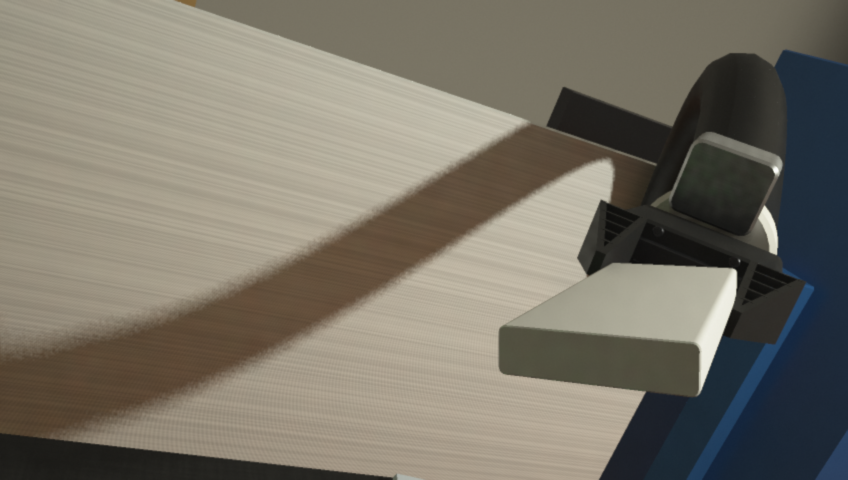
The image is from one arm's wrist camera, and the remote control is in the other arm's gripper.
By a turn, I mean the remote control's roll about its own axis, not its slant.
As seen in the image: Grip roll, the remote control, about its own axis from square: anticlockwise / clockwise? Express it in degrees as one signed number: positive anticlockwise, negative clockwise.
21

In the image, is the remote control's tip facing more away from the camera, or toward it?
toward
